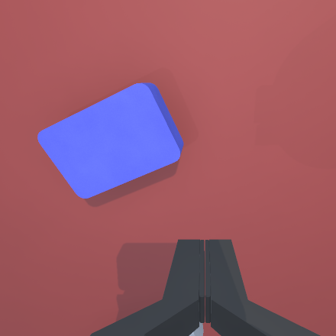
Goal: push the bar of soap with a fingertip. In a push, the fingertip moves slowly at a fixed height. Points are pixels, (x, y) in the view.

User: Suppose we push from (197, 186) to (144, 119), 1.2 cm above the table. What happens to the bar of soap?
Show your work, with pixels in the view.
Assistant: In the view, it goes mostly up.
The center of mass is at (116, 141).
The push's line passes right of the center of mass.
Pushing up, right of the center of mass, turns it counterclockwise.
Answer: It slides, and turns counterclockwise by about 40° (seen from above).
